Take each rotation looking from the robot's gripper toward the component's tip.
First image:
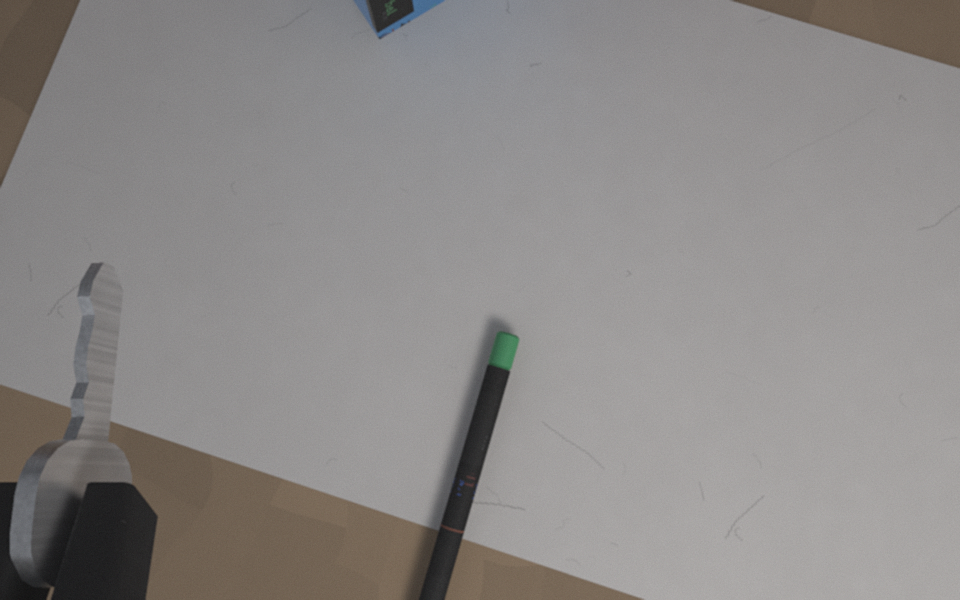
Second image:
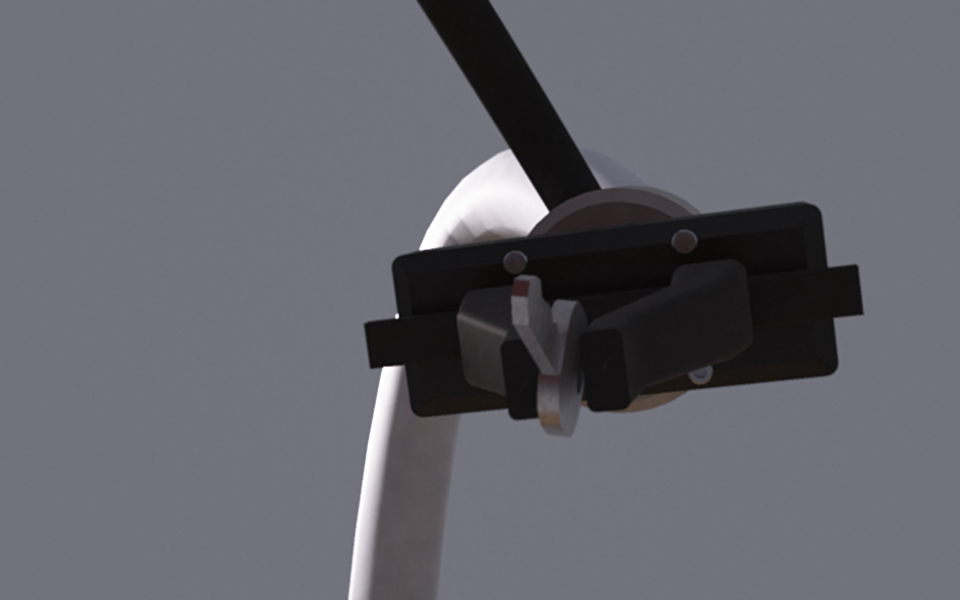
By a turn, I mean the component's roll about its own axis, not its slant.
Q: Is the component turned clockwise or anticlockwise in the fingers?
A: anticlockwise
